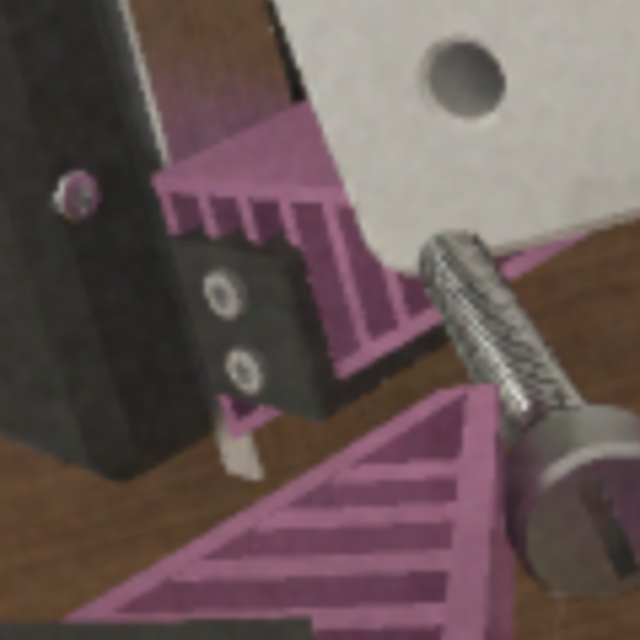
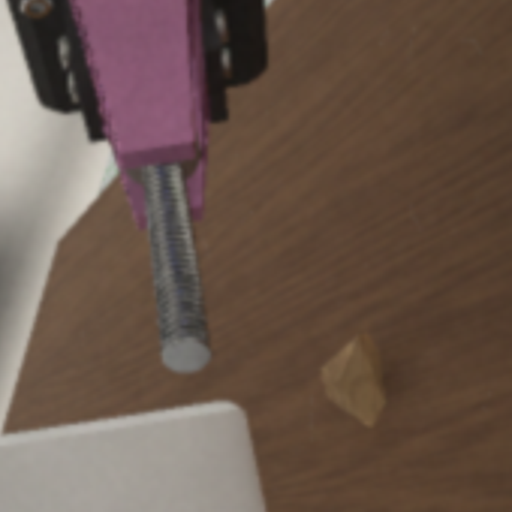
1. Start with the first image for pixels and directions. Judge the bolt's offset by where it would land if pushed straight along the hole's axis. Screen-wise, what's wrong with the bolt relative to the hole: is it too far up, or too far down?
It's too far down on the screen.

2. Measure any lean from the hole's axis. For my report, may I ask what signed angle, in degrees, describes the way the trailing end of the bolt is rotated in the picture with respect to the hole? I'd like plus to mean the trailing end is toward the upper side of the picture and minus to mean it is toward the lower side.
-2°

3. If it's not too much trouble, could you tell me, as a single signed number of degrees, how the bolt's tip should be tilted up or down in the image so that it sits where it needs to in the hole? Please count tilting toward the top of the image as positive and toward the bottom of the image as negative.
-2°

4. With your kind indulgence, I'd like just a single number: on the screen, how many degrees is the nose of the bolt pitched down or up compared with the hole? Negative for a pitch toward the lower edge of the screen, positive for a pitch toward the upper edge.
+2°

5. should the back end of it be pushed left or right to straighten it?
left

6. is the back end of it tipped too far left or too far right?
right

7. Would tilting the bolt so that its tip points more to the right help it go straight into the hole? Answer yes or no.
yes

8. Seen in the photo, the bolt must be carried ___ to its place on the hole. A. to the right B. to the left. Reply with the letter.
B

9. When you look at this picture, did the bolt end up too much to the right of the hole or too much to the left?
right
